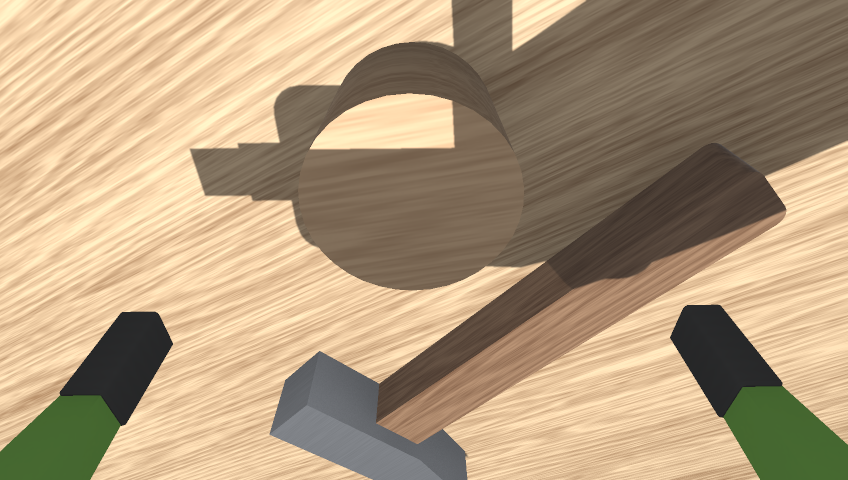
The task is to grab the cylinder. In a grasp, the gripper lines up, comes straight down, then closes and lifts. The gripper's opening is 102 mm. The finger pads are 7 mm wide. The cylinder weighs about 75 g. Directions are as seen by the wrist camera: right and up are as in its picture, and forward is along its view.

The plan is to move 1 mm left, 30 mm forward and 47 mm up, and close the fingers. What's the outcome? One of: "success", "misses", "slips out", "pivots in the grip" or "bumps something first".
success

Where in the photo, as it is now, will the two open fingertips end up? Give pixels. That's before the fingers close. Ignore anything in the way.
(227, 129) and (607, 125)

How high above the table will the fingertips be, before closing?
32 mm

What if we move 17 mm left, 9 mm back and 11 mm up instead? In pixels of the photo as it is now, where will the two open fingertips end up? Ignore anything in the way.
(46, 276) and (609, 269)

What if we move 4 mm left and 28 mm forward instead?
(212, 306) and (599, 302)

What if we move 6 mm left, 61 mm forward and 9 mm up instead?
(252, 264) and (554, 260)

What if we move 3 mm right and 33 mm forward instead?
(248, 304) and (619, 299)

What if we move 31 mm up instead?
(167, 170) and (675, 165)

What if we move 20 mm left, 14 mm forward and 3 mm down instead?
(116, 329) and (558, 324)
